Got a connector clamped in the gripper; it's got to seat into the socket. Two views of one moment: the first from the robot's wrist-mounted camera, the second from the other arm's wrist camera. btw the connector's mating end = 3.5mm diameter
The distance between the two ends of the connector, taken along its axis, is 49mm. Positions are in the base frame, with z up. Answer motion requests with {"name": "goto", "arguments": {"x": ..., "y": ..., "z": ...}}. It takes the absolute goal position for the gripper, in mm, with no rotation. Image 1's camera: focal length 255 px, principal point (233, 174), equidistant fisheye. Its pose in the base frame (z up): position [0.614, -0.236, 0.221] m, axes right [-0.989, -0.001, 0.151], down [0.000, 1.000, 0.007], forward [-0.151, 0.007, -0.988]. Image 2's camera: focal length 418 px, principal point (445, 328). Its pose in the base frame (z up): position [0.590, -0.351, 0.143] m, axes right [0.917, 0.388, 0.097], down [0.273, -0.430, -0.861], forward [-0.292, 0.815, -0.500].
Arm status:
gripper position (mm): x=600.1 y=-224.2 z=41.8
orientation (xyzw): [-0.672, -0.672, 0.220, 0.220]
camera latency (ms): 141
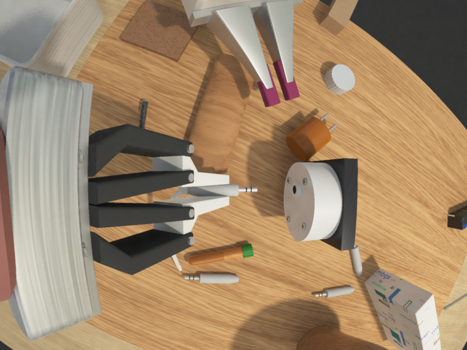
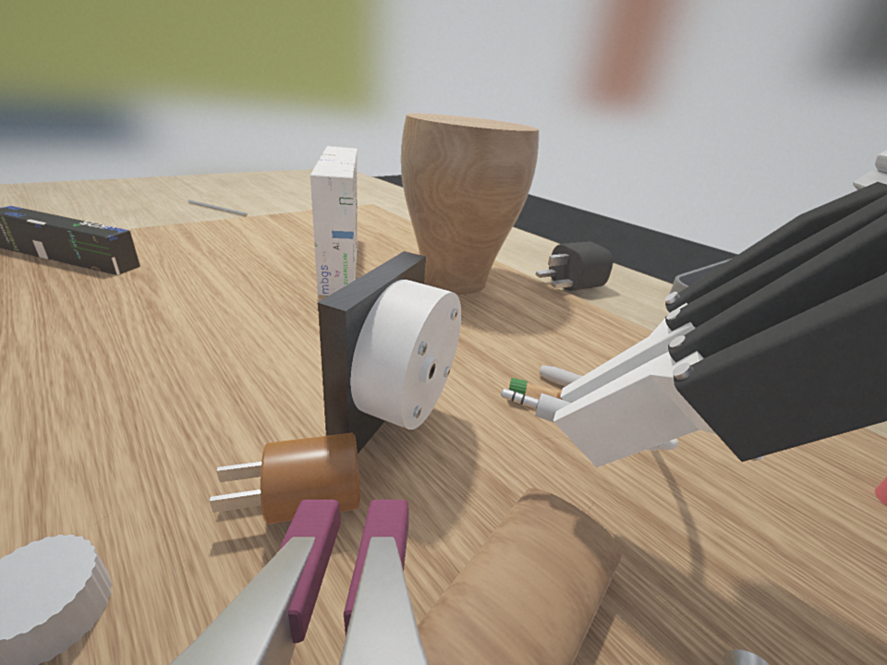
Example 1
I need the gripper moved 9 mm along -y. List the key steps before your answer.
Now at x=600.1 y=-224.2 z=41.8
Move by x=0.0 y=-9.0 z=0.0
x: 600.1 + 0.0 = 600.1
y: -224.2 - 9.0 = -233.2
z: 41.8 + 0.0 = 41.8
=> {"name": "goto", "arguments": {"x": 600.1, "y": -233.2, "z": 41.8}}
